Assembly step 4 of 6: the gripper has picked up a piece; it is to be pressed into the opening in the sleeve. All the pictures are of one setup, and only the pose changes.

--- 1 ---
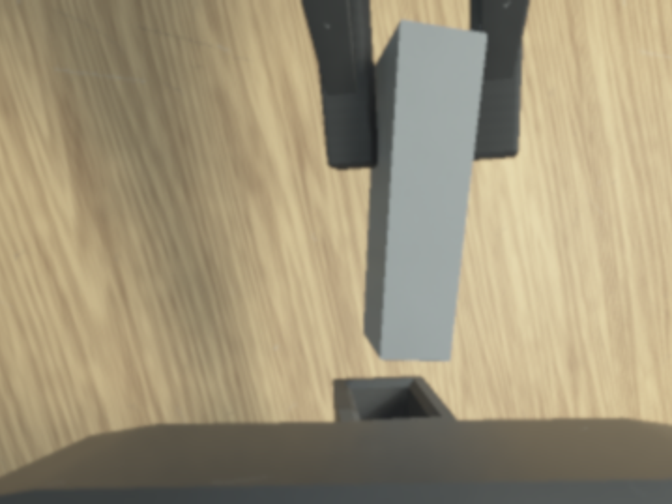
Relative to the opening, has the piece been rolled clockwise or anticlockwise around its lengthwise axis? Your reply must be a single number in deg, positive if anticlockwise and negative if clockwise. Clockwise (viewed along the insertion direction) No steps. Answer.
1
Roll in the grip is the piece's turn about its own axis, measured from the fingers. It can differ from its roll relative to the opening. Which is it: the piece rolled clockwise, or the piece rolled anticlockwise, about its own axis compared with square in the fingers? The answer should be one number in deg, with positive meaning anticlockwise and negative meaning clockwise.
21
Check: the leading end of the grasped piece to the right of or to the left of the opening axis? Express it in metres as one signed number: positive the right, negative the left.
0.0038
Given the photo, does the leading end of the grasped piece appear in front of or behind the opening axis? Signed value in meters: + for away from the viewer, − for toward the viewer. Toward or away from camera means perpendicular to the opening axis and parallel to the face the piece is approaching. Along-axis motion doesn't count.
0.0000
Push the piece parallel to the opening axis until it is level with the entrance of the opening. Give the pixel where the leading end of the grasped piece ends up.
(401,397)

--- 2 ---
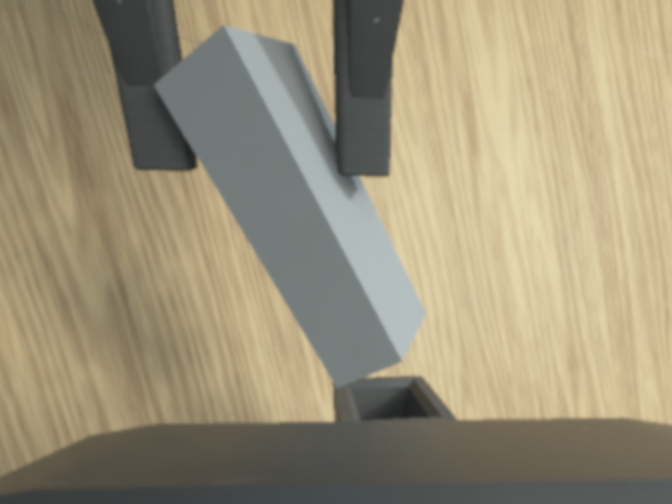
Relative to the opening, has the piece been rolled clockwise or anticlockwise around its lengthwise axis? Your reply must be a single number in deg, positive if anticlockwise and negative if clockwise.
-24
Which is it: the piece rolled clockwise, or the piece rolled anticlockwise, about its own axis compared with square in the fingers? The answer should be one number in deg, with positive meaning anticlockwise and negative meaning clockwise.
-25
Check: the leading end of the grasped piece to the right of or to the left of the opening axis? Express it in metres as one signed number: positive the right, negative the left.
-0.0006
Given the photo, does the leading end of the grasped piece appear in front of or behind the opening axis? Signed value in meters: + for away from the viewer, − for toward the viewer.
-0.0099
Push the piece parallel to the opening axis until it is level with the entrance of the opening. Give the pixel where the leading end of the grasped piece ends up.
(385,408)

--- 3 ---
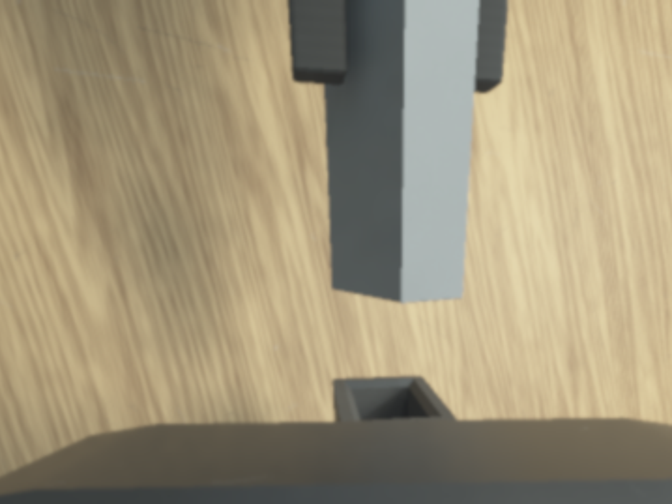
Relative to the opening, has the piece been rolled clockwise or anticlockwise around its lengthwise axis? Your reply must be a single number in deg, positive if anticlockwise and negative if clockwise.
25
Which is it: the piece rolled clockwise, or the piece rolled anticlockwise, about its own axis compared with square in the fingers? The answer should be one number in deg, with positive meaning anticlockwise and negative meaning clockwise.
25
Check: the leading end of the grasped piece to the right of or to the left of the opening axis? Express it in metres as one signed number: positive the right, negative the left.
0.0013
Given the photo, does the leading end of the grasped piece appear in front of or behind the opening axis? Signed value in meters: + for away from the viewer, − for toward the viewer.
-0.0056
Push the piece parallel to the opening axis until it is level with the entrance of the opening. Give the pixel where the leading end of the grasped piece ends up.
(392,403)

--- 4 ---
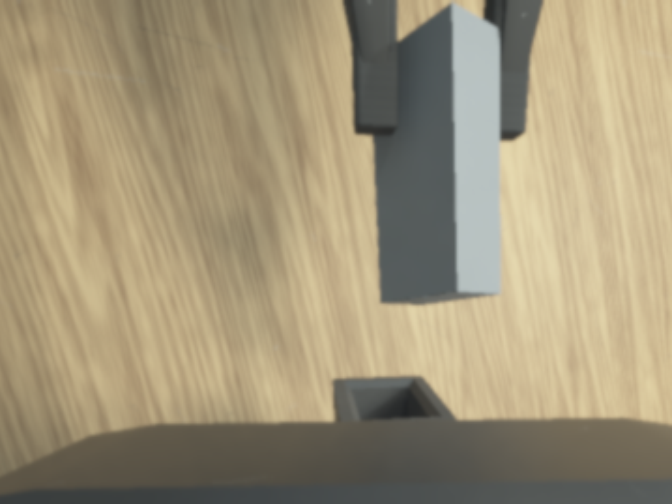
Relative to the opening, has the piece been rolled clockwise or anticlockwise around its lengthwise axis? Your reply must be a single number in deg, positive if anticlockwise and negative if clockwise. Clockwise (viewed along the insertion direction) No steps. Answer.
31
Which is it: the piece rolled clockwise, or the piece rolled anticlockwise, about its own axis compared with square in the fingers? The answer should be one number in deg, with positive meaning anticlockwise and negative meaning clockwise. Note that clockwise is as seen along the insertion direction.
31
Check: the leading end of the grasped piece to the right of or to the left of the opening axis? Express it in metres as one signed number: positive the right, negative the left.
0.0131
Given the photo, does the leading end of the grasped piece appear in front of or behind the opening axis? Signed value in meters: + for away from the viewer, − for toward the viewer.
0.0162
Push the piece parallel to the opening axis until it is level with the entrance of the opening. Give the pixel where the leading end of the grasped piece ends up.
(434,381)

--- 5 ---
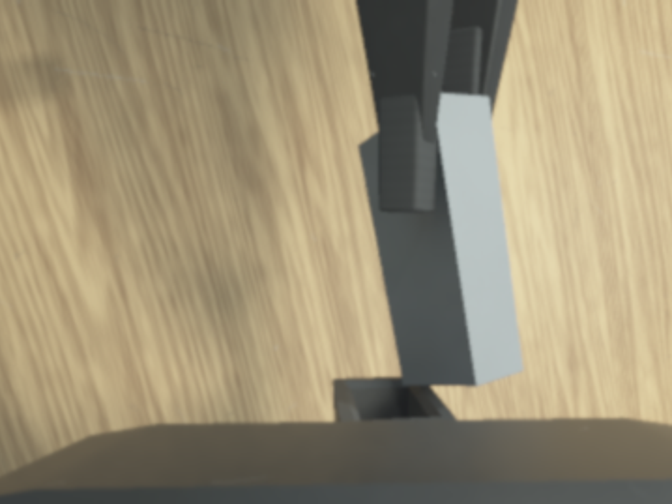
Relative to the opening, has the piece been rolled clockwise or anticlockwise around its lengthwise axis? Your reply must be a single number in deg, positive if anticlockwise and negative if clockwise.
27
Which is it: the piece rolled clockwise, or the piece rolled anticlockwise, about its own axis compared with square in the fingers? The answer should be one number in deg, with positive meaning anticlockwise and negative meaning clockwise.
-28
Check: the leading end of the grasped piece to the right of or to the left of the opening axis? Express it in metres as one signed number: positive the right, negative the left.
0.0193
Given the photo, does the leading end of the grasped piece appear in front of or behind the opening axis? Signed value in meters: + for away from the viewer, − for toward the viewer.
0.0051
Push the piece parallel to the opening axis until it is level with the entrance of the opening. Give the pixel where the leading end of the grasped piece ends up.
(458,393)

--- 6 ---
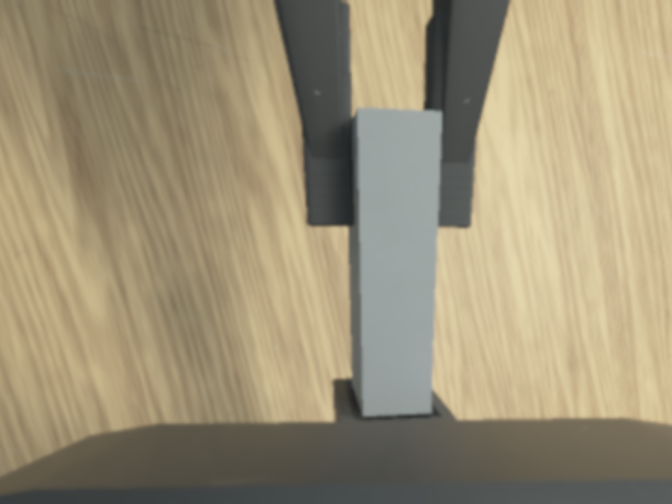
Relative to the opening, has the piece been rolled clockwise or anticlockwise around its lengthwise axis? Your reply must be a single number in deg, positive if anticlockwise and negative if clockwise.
0
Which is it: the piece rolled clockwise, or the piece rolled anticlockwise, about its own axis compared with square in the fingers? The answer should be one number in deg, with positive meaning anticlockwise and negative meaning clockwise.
0
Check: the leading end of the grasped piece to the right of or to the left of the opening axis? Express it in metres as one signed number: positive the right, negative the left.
0.0000
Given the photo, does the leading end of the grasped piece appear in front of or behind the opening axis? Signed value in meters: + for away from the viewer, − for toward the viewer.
0.0000
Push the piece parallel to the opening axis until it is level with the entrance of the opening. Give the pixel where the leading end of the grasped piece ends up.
(387,397)

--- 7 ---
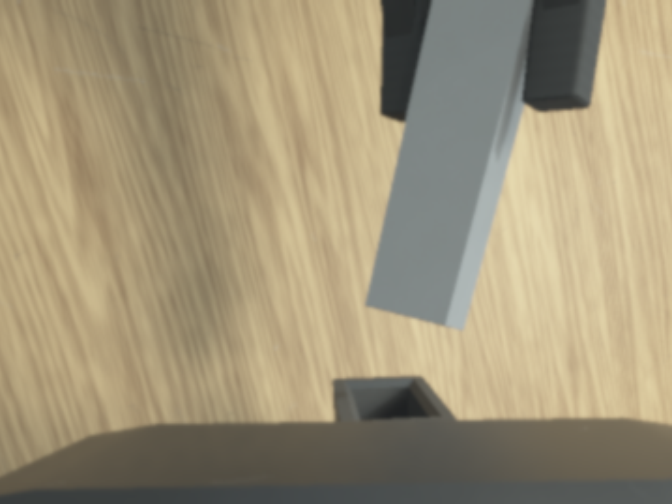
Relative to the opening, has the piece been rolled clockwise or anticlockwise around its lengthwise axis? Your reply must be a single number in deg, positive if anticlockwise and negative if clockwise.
-25
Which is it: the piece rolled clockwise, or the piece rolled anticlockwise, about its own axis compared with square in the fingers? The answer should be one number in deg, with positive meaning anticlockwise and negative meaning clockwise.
19
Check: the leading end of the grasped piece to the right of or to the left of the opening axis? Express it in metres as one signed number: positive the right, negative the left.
0.0075
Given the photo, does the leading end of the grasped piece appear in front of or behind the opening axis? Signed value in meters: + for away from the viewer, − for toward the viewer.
-0.0154
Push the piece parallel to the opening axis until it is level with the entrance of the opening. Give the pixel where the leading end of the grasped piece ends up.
(417,416)

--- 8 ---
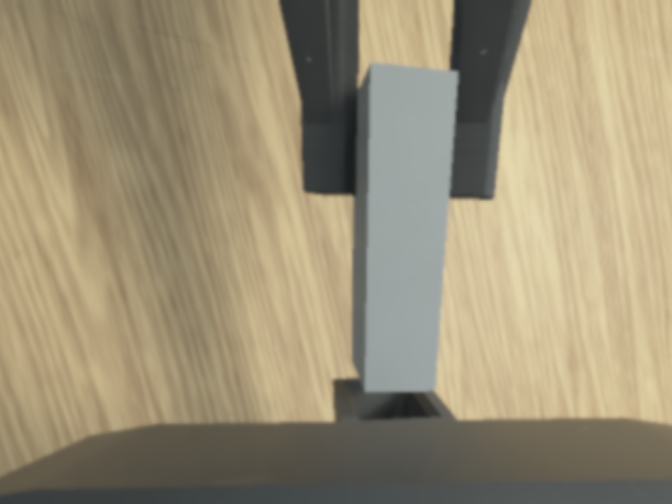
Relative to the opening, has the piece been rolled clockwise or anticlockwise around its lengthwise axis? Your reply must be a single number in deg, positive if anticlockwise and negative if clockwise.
1
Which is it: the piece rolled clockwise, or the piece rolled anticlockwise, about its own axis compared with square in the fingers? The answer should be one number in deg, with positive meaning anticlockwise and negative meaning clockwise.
28
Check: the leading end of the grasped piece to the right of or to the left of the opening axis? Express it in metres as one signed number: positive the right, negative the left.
0.0005
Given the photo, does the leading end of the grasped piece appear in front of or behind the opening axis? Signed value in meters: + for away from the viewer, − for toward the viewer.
-0.0023
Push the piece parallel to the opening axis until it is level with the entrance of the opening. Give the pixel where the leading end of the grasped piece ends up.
(389,399)
